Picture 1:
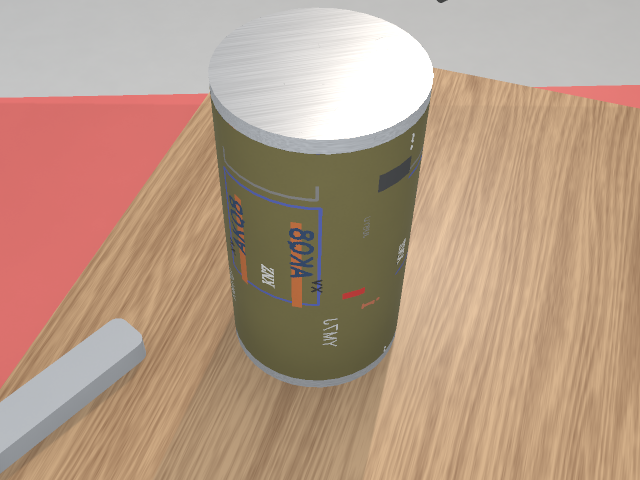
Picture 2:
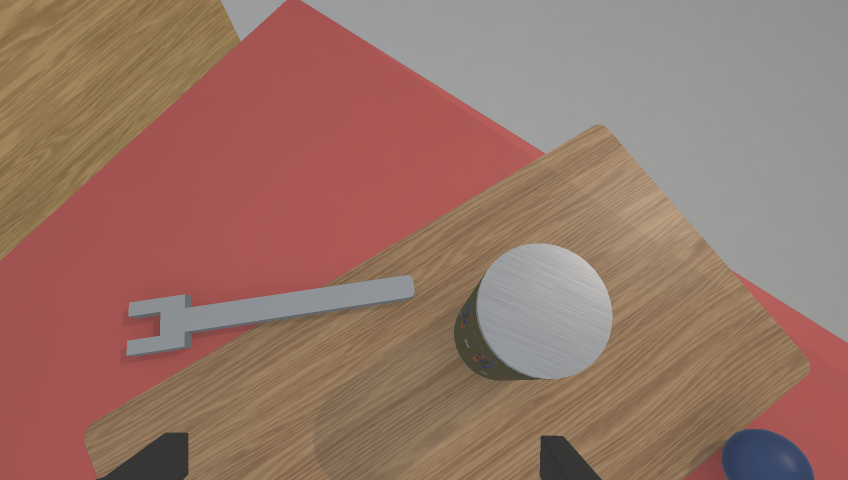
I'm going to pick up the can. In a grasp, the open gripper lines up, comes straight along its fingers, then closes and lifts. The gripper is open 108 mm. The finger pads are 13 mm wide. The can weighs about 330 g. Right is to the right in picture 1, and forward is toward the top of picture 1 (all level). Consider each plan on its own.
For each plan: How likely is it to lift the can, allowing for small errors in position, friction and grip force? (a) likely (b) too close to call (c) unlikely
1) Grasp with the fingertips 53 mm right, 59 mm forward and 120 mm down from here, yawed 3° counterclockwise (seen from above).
c
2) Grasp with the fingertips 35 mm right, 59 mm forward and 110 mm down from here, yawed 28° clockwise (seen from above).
c
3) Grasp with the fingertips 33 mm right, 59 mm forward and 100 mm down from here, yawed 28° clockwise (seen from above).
c
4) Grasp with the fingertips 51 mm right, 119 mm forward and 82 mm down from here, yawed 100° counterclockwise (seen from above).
c
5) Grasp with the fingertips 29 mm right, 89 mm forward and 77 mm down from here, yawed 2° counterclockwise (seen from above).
a
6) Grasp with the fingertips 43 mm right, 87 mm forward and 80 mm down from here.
b
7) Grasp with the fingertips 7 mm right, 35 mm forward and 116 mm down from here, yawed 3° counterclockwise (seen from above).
c
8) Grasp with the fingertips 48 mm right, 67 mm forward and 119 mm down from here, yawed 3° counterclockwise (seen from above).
c
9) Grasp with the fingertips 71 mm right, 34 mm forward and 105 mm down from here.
c
